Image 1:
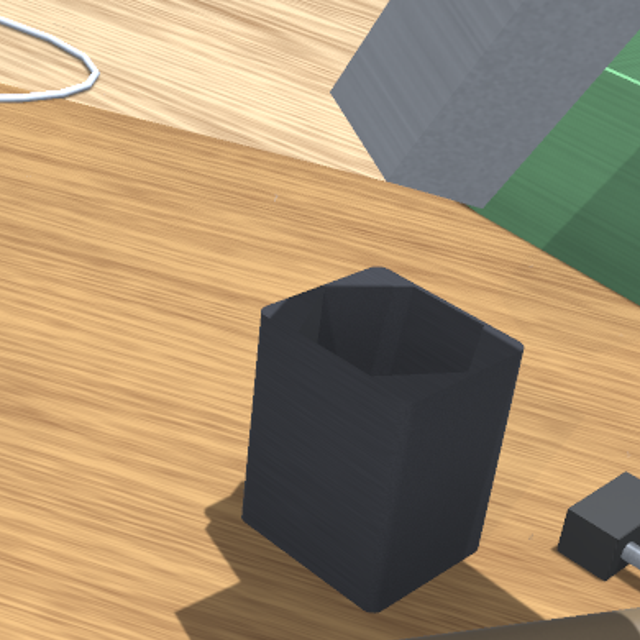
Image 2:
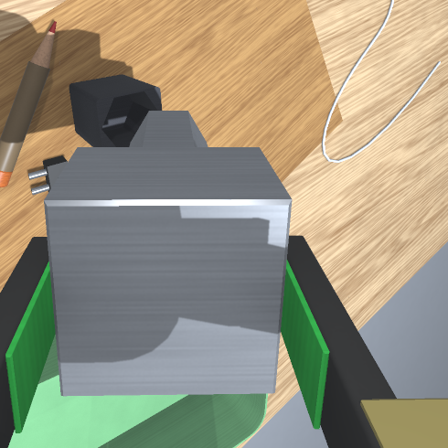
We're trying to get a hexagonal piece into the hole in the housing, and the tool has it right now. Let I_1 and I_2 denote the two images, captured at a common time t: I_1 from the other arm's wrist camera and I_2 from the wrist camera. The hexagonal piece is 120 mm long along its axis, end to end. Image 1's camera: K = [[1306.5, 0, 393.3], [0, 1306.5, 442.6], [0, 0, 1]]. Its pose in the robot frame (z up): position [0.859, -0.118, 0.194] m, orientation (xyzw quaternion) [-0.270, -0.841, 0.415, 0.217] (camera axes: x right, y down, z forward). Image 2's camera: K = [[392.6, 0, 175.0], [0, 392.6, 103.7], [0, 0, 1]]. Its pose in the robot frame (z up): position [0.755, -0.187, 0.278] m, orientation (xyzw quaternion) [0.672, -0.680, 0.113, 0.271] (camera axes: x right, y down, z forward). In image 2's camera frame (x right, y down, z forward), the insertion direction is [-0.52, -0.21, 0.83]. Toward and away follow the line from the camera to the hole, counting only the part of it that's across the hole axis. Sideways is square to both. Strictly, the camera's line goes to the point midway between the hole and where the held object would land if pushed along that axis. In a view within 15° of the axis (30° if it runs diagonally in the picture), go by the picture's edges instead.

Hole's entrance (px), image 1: [393, 328]
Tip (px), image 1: [426, 122]
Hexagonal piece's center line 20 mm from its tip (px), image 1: [479, 52]
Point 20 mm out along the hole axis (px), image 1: [407, 244]
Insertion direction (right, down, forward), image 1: [-0.14, 0.82, 0.56]
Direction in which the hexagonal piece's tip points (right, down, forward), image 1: [-0.47, 0.46, 0.76]
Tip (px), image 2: [168, 142]
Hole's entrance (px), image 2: [132, 121]
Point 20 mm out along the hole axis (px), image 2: [146, 129]
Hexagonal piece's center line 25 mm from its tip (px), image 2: [168, 160]
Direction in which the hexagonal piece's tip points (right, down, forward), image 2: [-0.02, -0.25, 0.97]
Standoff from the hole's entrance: 46 mm
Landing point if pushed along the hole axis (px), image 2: [132, 121]
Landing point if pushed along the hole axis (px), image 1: [392, 328]

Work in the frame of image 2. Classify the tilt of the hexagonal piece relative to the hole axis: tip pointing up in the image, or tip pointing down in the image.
Up

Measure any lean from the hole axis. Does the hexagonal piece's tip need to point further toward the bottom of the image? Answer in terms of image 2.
Yes

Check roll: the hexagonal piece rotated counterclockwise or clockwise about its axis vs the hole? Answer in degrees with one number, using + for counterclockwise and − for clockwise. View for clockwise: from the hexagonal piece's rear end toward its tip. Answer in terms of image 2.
-5

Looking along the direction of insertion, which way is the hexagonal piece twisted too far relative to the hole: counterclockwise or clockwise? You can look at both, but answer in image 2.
clockwise

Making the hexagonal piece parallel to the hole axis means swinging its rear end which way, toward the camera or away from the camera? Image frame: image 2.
Away
